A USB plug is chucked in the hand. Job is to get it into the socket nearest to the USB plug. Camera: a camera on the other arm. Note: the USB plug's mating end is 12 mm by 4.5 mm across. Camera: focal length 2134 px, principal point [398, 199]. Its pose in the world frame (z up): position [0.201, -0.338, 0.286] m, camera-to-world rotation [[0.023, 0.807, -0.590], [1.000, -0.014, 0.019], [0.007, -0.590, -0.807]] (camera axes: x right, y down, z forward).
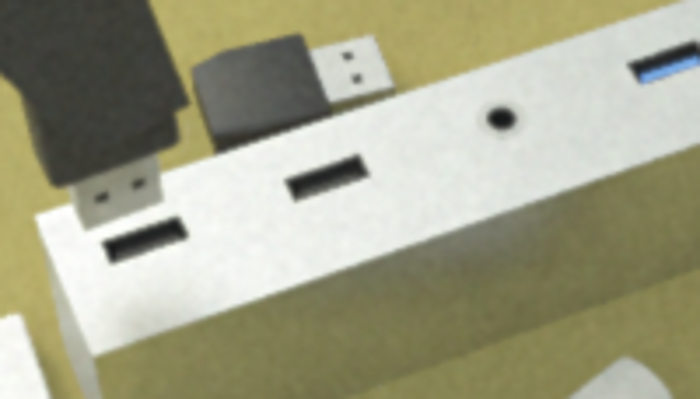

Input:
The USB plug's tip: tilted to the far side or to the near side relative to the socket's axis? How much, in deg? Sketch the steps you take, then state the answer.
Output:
If it were straight, the USB plug would be seen about 37° from end-on
It's seen about 42° from end-on
Its back end leans 42 - 37 = 5° to the far side, so its tip points to the near side
=> near side, 5°
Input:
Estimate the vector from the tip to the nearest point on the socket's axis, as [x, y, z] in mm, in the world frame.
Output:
[-3.8, 2.1, 0.0]
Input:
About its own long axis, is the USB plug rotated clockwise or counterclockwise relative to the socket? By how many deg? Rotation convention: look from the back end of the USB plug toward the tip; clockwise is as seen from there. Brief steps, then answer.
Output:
Across its tip, its midline runs from [78, 223] to [160, 192]
Matched to the socket, that would run from [78, 221] to [161, 193]
So it's rolled about 3° counterclockwise
=> counterclockwise, 3°
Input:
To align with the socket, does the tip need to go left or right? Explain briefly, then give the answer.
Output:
Tip at [120, 207], socket at [145, 240]
Gap along the axis ≈ 13.2 mm
Pushed straight in, it lands at [129, 262]
Its miss has a component of 19.4 px left
Scale that way ≈ 7.06 px/mm
Offset = 19.4 / 7.06 = 2.7 mm
=> right
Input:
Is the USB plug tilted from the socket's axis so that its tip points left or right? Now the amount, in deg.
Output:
right, 1°
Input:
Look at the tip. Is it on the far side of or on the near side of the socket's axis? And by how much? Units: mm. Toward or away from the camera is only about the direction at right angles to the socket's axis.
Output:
near side, 3.4 mm
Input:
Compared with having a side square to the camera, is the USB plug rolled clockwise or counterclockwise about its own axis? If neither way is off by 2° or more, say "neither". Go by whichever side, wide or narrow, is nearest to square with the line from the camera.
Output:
counterclockwise
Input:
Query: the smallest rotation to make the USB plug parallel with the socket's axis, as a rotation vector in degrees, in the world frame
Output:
[-2, 5, 0]
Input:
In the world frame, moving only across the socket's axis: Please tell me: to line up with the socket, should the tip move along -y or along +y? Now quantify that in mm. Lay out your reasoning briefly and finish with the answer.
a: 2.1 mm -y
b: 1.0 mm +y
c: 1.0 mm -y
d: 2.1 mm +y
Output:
Move right ≈ 2.8 mm, along [-0.18, 0.98, 0.00]
Move to the far side ≈ 3.4 mm, along [-0.98, -0.18, 0.00]
y: 2.8 × 0.98 + 3.4 × -0.18 = 2.1 mm
=> d
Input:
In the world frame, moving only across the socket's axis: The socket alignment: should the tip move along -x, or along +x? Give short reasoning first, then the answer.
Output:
Move right ≈ 2.8 mm, along [-0.18, 0.98, 0.00]
Move to the far side ≈ 3.4 mm, along [-0.98, -0.18, 0.00]
x: 2.8 × -0.18 + 3.4 × -0.98 = -3.8 mm
=> -x
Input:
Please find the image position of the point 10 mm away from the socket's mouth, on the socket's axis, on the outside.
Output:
[138, 198]
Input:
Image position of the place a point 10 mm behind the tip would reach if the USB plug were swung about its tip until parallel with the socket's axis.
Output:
[112, 163]
